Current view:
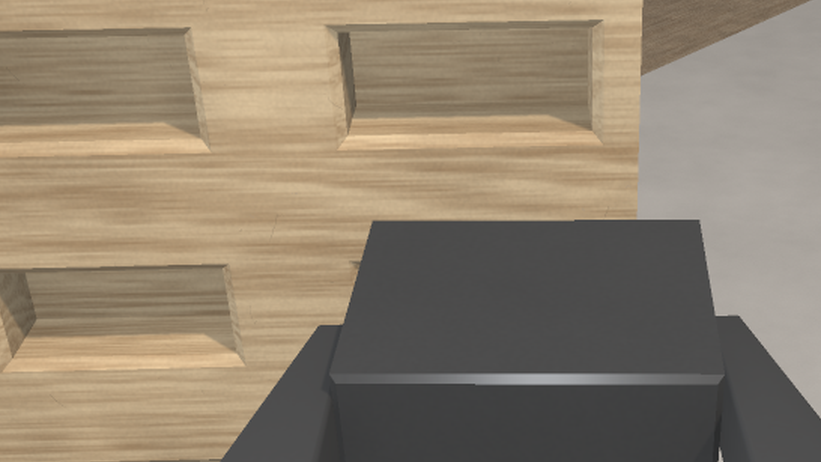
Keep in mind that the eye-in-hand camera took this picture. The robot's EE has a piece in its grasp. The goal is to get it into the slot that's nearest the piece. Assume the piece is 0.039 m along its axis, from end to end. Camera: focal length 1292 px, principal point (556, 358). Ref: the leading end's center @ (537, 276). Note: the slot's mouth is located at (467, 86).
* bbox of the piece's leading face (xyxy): [379, 222, 692, 327]
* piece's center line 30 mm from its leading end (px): (530, 400)
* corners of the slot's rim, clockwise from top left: (335, 35), (593, 30), (592, 135), (346, 140)
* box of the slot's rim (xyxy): [335, 30, 593, 140]
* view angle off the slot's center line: 20°
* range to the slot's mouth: 24.2 cm
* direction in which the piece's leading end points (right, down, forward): [0.01, -0.56, 0.83]
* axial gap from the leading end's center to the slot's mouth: 0.0659 m
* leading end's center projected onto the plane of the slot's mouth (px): (531, 106)

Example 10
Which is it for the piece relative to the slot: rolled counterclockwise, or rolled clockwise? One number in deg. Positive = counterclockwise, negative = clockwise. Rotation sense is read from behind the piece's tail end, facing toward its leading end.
0

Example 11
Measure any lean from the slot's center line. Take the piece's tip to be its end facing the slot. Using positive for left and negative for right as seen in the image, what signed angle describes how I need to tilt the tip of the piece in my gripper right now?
2°

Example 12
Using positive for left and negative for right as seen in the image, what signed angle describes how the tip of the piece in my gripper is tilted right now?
-2°

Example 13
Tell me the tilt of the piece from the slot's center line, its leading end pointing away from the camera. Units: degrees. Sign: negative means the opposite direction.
-2

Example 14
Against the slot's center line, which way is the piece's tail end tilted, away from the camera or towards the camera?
away

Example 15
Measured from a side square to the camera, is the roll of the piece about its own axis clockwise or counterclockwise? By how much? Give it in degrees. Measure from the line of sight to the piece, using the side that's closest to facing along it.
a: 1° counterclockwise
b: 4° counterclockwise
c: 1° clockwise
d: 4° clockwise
b

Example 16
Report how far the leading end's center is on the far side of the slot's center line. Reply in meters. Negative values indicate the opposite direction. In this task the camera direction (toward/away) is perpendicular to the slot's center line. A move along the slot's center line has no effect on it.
0.0034
